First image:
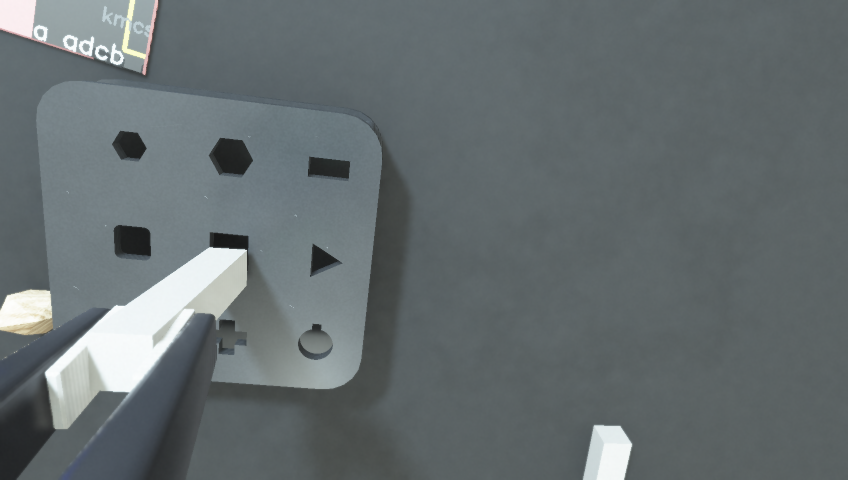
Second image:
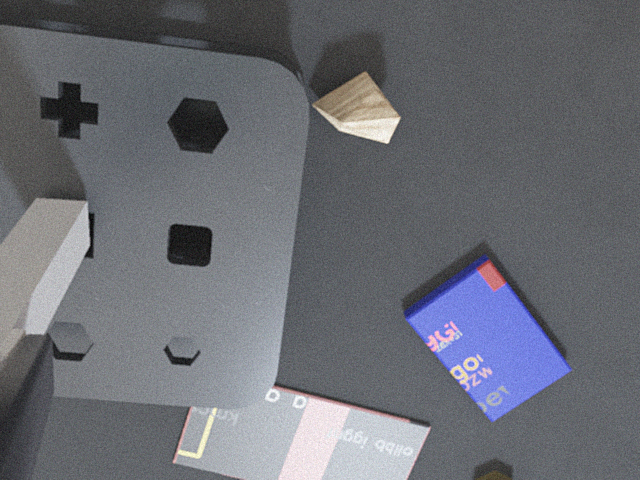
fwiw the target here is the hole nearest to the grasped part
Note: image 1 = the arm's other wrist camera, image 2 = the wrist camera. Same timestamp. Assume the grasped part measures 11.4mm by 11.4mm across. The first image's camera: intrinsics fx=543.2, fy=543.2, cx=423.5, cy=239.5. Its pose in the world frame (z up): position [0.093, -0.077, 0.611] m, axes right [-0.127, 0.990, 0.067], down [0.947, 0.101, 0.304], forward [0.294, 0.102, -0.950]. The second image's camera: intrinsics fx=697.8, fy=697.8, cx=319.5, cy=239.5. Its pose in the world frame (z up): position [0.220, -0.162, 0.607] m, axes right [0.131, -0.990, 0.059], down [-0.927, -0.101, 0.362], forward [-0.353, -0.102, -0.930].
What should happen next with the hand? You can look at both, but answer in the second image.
Swing the grasped part's back end 6° up in the image, pivoting on its tip. Twist it 2° clockwise, as seen from its back end. Shift the grasped part 3.8 mm down in the image. Then slide it straight in.

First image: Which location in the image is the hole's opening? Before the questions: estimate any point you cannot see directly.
(228, 252)

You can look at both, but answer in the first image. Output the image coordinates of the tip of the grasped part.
(228, 266)

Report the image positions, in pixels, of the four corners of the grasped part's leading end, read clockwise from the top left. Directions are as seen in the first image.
(209, 247), (247, 249), (246, 285), (209, 283)

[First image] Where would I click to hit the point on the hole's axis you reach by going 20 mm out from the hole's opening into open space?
(208, 275)

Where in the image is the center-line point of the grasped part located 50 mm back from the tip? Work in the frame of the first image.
(163, 324)

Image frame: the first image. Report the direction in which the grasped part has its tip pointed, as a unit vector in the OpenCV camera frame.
[-0.07, -0.21, 0.98]

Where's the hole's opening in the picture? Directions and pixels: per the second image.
(68, 233)

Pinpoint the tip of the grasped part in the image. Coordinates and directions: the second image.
(63, 222)

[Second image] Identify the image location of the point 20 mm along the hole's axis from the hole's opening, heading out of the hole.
(42, 266)

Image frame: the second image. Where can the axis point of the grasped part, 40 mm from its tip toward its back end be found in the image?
(4, 315)

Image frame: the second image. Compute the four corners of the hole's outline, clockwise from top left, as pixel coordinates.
(43, 208), (93, 213), (93, 258), (44, 253)

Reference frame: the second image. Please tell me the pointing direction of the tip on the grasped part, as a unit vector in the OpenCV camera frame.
[-0.06, -0.45, 0.89]

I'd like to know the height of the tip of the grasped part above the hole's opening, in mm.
2.5 mm

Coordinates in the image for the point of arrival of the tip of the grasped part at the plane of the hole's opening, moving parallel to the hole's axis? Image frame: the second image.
(66, 218)

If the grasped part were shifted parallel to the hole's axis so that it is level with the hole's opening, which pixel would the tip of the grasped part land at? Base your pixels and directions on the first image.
(230, 263)

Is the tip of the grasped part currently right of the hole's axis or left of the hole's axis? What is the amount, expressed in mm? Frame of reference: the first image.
Right, 0.1 mm
